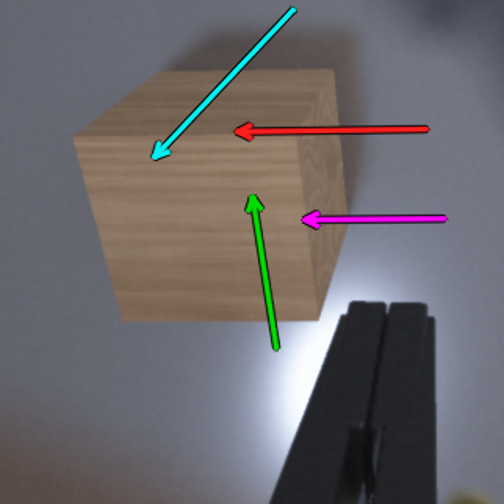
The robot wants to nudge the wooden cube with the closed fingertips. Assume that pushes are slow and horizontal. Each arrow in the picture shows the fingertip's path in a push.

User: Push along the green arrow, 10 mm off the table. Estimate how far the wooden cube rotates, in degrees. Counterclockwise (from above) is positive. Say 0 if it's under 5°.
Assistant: 0
